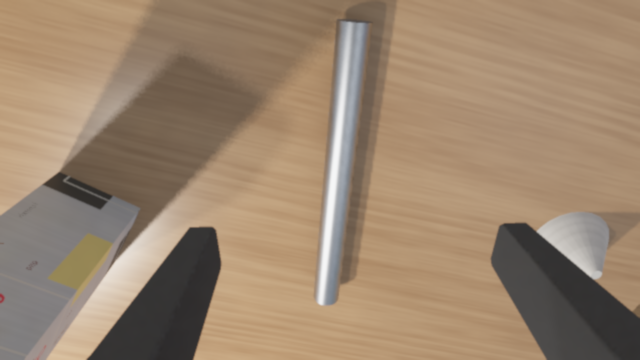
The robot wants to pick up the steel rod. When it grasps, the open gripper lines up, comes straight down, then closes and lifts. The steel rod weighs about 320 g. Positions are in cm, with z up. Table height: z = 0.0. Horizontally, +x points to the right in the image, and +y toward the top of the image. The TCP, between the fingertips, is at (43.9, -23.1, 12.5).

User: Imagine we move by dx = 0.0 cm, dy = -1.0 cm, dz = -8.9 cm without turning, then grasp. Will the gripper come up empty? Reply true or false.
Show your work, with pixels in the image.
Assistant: Open fingertips: (264, 145) and (410, 143)
Their height above the table: 3.6 cm
Way in: clear.
Between the pads: nothing. They close 1.8 cm short of it.
Answer: true

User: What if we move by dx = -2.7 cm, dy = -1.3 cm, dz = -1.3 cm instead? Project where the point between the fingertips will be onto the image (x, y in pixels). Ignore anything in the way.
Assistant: (260, 253)

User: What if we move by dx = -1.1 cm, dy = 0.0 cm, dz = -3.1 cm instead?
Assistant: (312, 185)
